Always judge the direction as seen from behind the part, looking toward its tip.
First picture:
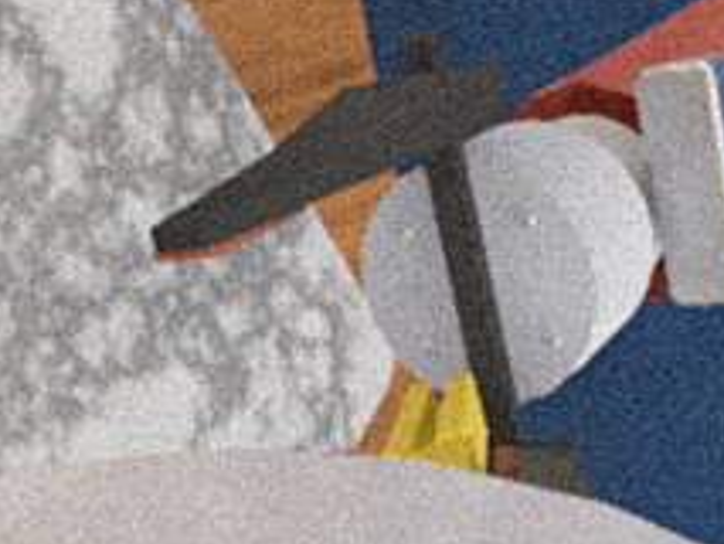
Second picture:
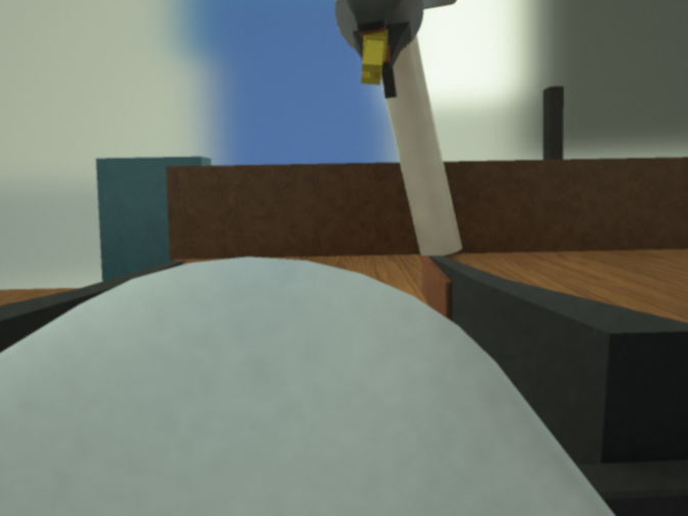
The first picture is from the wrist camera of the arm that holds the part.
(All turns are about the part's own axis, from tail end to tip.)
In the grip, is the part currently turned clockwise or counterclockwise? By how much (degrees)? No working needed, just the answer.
14° counterclockwise
